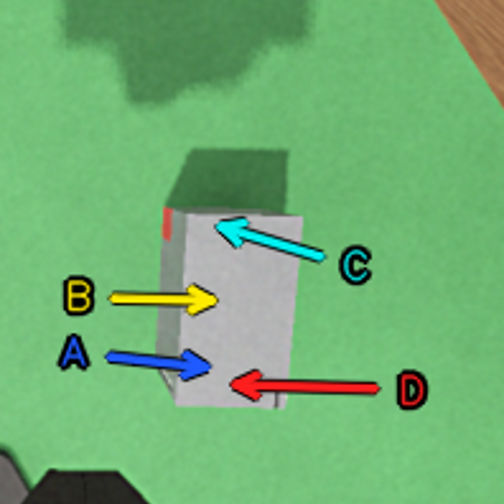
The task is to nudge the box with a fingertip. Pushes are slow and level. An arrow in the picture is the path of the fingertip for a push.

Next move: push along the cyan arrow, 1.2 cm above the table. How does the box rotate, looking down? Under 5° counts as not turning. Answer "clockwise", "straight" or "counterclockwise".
counterclockwise
